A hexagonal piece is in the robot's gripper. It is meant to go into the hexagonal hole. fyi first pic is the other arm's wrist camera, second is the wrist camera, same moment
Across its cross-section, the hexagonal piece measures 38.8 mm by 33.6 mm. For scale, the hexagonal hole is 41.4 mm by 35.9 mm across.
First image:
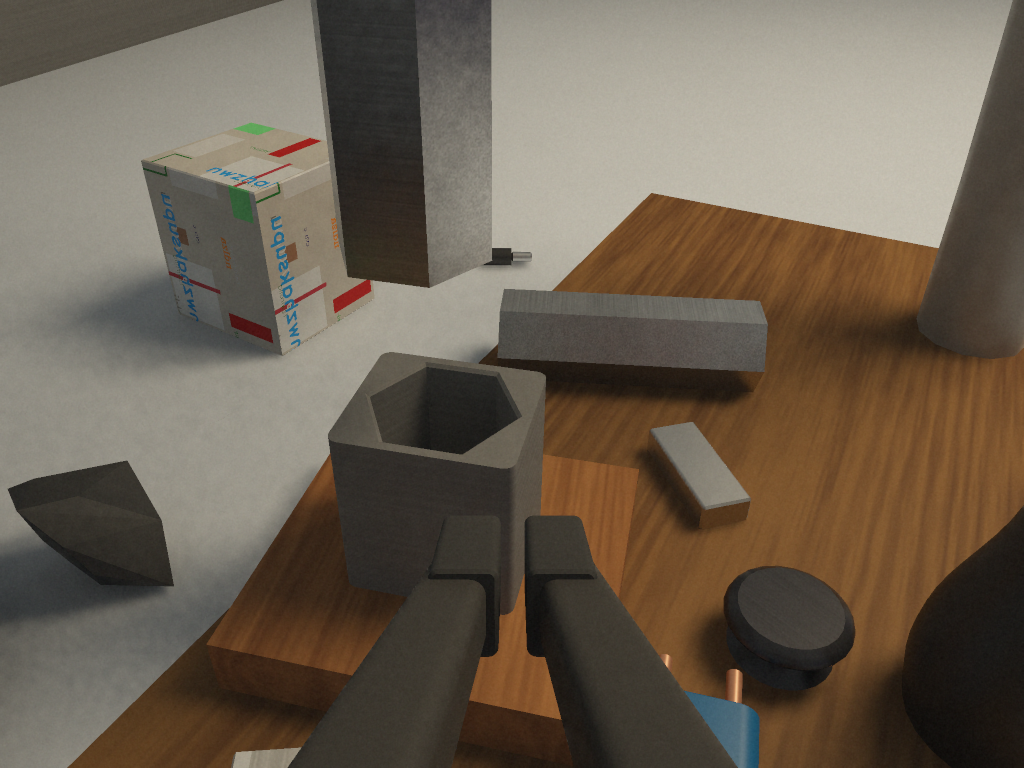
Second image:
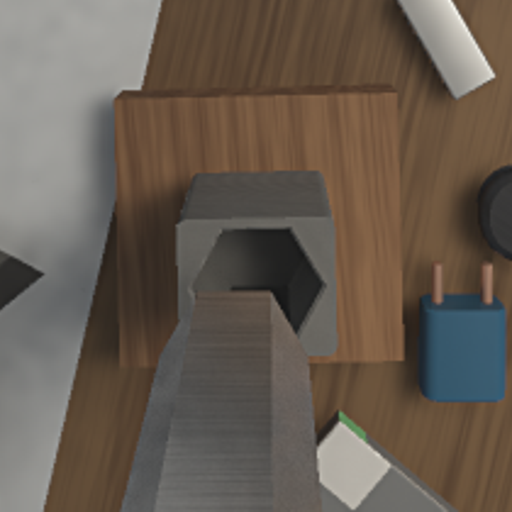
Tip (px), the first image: (413, 250)
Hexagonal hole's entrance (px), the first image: (442, 404)
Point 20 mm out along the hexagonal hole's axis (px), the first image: (439, 341)
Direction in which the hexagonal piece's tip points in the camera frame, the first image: [-0.01, 0.83, 0.56]
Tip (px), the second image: (233, 355)
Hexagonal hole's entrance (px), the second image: (256, 287)
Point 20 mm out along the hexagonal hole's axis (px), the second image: (256, 315)
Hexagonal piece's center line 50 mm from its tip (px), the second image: (224, 472)
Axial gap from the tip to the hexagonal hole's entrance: 44.4 mm
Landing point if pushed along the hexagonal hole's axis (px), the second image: (239, 287)
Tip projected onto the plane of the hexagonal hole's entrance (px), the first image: (423, 401)
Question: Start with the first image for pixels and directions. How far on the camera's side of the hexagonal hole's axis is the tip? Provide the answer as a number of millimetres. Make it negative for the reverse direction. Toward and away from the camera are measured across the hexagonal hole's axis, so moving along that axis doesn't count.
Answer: -2.0
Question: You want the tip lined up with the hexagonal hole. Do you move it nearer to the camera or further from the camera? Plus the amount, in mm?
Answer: Nearer, 2.0 mm
